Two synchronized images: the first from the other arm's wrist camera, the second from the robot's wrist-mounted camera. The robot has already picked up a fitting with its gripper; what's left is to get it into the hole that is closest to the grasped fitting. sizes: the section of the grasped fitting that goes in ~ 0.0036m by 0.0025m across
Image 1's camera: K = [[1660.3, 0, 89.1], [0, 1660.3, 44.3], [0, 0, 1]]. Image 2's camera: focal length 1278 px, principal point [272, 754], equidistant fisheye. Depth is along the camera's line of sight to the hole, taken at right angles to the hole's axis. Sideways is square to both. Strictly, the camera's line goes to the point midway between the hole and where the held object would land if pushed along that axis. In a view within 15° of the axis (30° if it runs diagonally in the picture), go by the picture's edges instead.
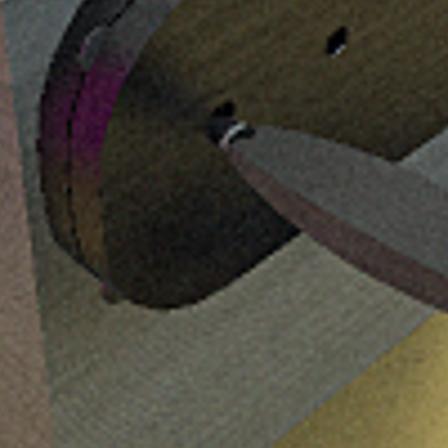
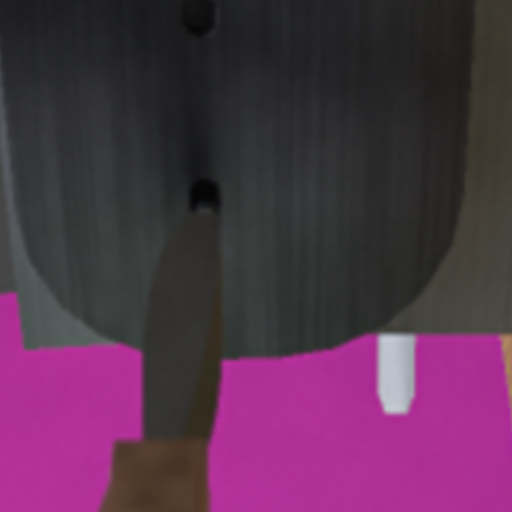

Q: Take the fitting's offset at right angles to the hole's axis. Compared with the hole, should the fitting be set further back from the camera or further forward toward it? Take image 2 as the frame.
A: Further forward

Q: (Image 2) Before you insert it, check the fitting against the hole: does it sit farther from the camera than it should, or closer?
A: Farther

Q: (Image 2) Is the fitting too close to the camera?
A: No.

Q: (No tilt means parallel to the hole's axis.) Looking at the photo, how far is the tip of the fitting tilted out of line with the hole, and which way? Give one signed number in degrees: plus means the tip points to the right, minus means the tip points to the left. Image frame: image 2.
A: 5°

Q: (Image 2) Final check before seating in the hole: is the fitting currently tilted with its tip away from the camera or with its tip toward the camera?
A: It is tilted with its tip 2° toward the camera.
